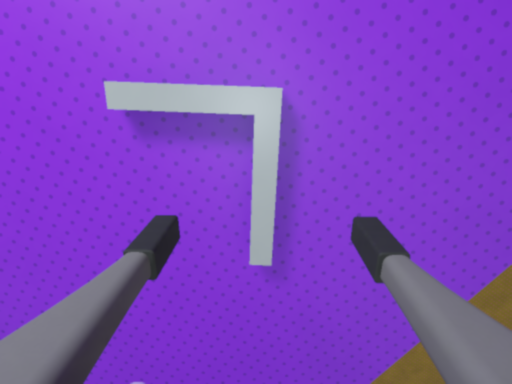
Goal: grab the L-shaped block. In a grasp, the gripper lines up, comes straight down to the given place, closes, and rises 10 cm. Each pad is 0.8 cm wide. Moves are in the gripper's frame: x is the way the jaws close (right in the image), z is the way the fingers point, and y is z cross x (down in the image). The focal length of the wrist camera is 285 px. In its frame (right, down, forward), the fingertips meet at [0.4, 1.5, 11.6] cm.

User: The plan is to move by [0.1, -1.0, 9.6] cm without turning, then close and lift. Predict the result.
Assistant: The fingers miss it, and close on air.

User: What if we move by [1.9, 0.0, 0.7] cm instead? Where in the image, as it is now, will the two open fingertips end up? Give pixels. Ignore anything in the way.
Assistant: [228, 220] and [392, 221]

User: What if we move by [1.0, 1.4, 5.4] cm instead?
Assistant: [223, 207] and [340, 208]

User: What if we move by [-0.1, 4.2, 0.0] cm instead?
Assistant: [185, 309] and [338, 312]

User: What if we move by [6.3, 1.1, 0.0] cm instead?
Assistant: [331, 252] and [503, 254]

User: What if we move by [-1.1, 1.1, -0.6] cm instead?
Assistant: [152, 257] and [325, 259]

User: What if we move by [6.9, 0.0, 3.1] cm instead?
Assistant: [332, 200] and [473, 201]

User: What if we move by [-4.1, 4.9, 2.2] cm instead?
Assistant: [124, 289] and [252, 291]
